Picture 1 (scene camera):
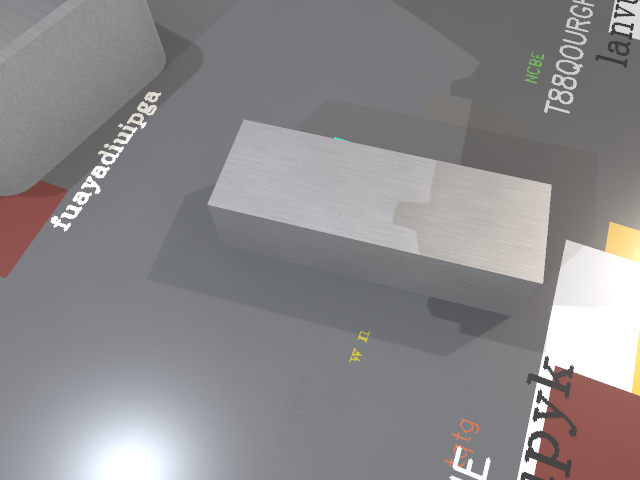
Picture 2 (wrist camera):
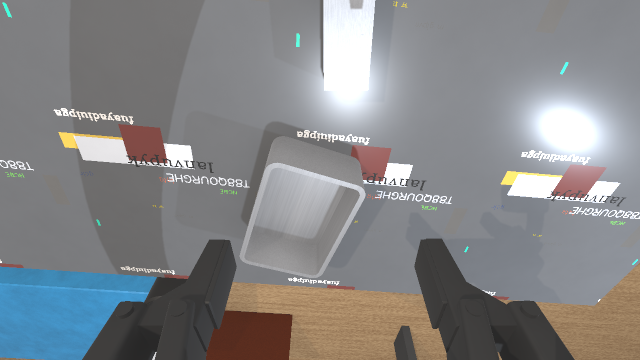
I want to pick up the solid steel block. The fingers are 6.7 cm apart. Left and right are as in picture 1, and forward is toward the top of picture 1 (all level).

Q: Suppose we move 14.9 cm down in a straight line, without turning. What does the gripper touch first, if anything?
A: Nothing
